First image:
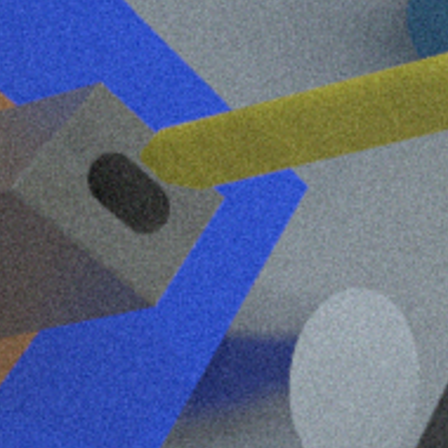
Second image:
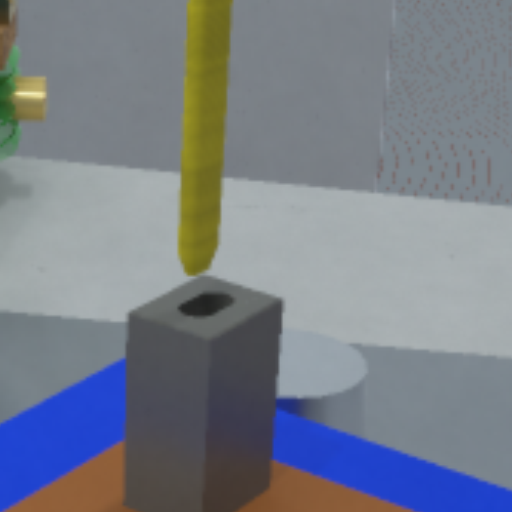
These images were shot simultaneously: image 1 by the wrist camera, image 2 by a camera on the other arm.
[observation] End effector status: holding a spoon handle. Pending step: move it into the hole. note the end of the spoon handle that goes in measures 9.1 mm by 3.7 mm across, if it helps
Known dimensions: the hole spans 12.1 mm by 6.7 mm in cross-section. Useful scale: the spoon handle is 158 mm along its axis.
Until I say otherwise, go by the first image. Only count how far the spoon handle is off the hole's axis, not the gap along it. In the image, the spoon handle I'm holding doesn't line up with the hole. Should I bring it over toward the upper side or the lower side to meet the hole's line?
lower
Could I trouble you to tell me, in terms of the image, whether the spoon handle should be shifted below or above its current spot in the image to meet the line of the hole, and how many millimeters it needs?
Below, 2.5 mm
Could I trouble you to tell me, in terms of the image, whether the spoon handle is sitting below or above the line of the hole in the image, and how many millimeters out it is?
Above, 2.5 mm
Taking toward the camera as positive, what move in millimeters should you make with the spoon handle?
-1.4 mm
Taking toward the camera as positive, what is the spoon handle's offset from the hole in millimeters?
1.4 mm
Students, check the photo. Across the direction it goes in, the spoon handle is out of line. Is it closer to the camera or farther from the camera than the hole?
Closer
